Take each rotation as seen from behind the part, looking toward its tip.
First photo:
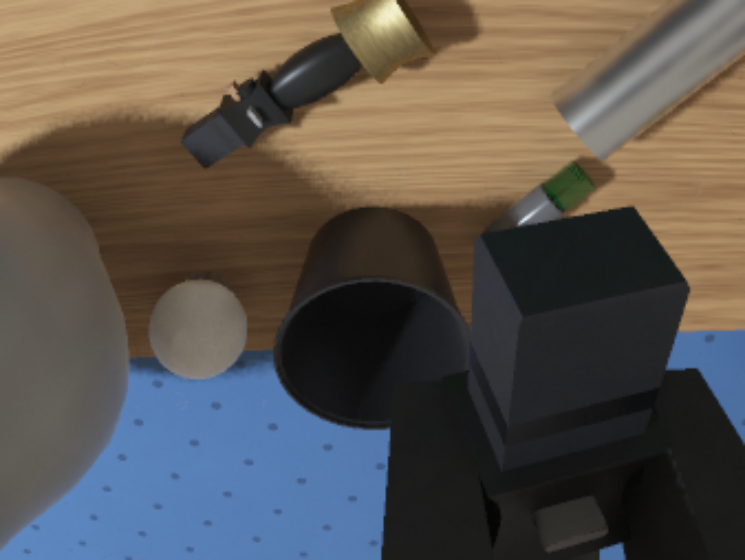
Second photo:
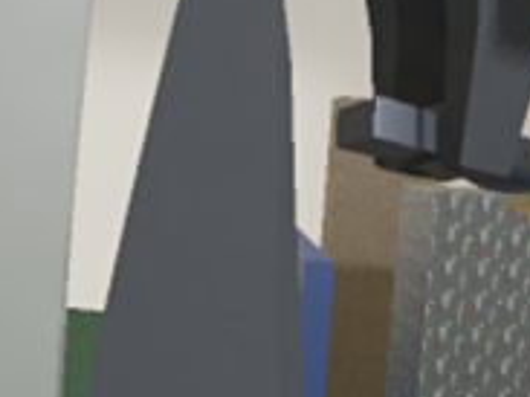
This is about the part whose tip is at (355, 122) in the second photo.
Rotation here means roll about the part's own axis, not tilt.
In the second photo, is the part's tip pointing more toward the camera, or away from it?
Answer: Toward
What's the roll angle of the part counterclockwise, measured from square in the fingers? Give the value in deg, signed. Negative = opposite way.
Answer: -11
